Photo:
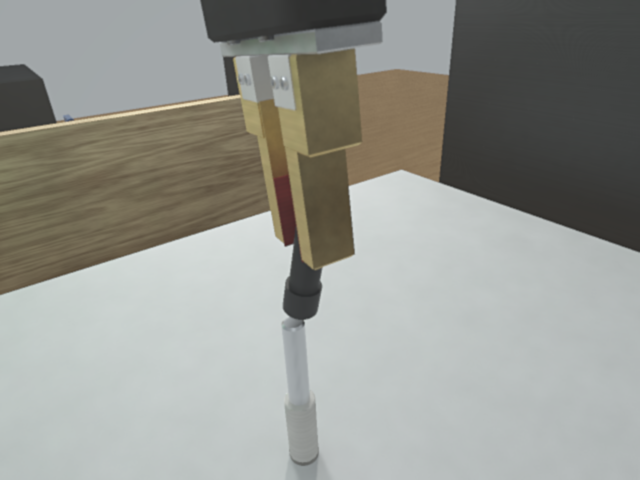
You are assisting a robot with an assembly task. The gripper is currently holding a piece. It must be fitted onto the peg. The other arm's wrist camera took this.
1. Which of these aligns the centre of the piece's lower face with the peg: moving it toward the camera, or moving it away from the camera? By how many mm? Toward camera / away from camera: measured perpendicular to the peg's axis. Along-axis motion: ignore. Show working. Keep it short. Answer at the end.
Bottom at (300, 307), peg at (292, 321)
Gap along the axis ≈ 6.0 mm
Pushed straight on, it lands at (301, 317)
Its miss has a component of 4.1 px away from the camera
Scale that way ≈ 1.26 px/mm
Offset = 4.1 / 1.26 = 3.3 mm
Answer: Toward, 3.3 mm

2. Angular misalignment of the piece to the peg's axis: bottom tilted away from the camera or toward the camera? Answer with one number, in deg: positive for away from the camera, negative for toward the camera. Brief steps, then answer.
Bottom at (300, 307)
20 mm back along its center line: (305, 276)
If it were straight, that would be at (297, 273)
The difference has a component of 2.9 px toward the camera
At about 1.14 px/mm, that's 2.9 / 1.14 = 2.5 mm
Its upper end leans asin(2.5 / 20) = 7° that way, so its bottom points away from the camera
Answer: +7

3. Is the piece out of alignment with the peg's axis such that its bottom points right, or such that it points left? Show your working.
Bottom at (300, 307)
20 mm back along its center line: (305, 276)
If it were straight, that would be at (297, 273)
The difference has a component of 7.0 px right
At about 2.11 px/mm, that's 7.0 / 2.11 = 3.3 mm
Its upper end leans asin(3.3 / 20) = 9° that way, so its bottom points left
Answer: Left
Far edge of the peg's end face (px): (292, 316)
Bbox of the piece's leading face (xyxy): [282, 295, 318, 320]
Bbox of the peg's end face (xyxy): [283, 316, 302, 328]
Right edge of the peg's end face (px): (302, 321)
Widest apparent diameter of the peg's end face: 19 px
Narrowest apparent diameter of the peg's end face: 12 px
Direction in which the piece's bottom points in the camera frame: [-0.14, 0.81, 0.56]
